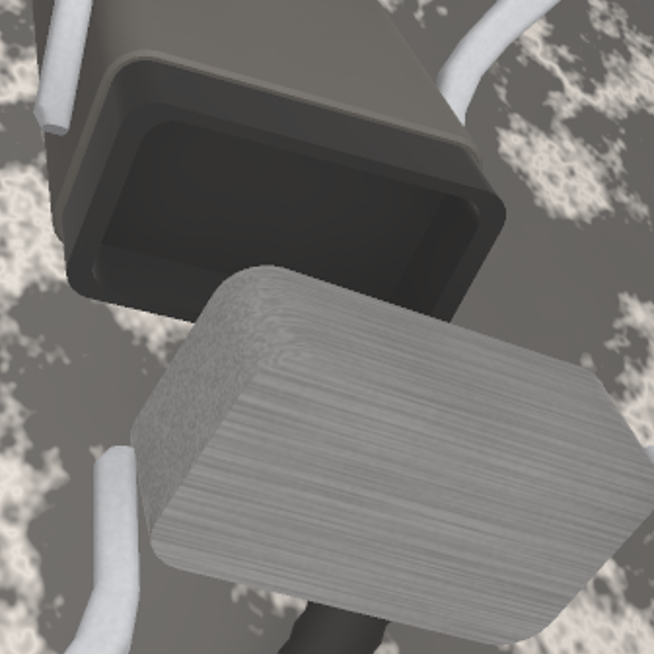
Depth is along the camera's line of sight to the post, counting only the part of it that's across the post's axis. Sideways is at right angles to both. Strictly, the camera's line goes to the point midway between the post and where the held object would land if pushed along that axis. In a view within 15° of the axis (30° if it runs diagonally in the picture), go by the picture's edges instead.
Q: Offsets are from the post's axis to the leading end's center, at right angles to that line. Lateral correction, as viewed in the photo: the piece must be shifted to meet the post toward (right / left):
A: Left

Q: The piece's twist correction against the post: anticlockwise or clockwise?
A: The twist correction is anticlockwise.

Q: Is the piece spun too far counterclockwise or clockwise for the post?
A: Clockwise

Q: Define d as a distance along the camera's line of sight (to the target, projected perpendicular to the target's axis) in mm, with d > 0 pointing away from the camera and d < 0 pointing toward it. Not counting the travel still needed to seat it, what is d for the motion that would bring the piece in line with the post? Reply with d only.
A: -17

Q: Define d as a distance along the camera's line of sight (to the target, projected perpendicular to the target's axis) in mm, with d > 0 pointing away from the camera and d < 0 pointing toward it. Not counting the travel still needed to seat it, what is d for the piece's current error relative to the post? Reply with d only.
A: 17

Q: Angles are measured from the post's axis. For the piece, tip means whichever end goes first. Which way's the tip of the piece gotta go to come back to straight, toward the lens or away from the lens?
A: Away

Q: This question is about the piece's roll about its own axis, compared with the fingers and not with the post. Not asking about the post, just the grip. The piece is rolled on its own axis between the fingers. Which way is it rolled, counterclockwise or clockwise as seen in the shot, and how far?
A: Clockwise, 26°

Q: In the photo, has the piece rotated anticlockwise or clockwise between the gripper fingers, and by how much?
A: It has rotated 26° clockwise between the fingers.

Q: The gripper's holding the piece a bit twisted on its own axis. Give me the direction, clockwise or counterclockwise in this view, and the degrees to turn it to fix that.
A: Counterclockwise, 26°
